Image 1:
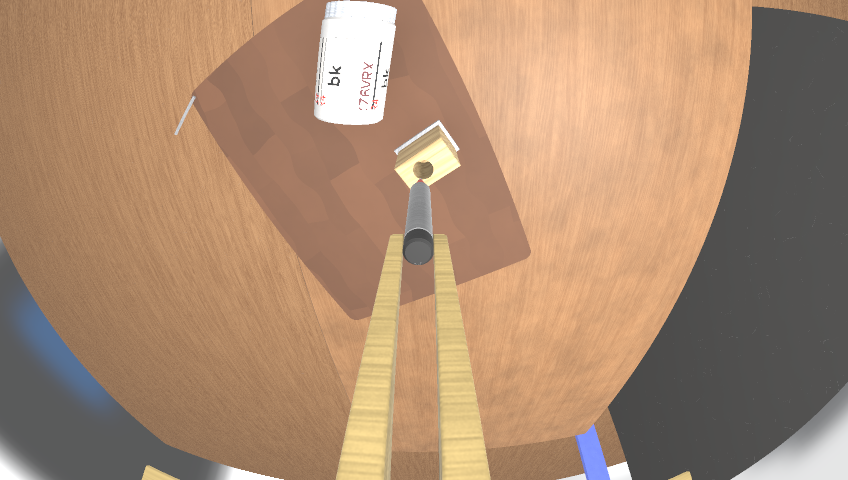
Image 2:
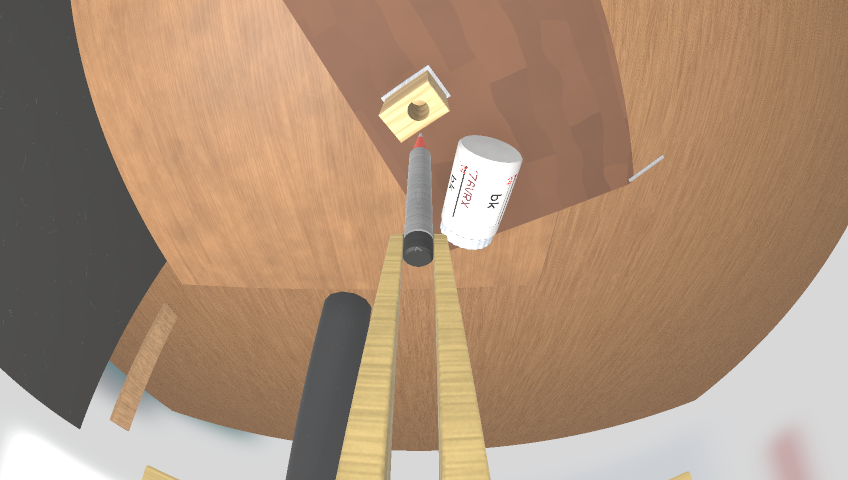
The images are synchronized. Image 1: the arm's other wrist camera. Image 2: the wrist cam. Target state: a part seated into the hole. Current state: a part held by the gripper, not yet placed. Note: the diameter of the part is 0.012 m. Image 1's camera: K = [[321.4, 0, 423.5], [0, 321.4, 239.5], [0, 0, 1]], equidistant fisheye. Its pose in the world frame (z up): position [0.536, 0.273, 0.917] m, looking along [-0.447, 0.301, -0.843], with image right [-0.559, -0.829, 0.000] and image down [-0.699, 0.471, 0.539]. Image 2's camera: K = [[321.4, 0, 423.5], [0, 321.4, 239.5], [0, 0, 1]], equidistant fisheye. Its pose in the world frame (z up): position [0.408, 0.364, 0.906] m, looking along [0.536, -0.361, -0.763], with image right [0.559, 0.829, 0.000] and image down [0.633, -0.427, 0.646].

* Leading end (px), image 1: (420, 178)
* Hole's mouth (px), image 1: (423, 169)
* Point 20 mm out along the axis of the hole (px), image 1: (423, 179)

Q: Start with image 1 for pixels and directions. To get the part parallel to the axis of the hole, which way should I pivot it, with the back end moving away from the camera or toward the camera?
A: Away

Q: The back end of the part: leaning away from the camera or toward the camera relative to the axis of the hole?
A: Toward
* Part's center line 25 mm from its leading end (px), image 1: (420, 190)
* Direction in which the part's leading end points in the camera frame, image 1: [0.00, -0.45, 0.89]
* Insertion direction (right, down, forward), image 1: [0.00, -0.54, 0.84]

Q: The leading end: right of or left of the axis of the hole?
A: Left

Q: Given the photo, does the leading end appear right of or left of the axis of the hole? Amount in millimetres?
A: Left, 2 mm
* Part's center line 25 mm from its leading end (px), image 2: (420, 153)
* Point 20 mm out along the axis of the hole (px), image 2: (418, 119)
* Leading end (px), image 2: (420, 133)

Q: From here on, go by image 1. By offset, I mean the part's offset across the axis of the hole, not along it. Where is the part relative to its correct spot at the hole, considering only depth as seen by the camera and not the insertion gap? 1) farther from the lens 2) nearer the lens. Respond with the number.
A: 2

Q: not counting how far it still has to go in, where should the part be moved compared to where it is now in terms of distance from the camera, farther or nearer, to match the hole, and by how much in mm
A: farther, 5 mm
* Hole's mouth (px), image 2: (418, 110)
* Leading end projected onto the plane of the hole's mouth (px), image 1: (420, 163)
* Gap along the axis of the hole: 33 mm
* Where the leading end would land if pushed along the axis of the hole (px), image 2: (420, 117)

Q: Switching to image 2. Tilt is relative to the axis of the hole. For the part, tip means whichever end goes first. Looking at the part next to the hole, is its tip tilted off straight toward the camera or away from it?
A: Its tip is tilted off toward the camera.
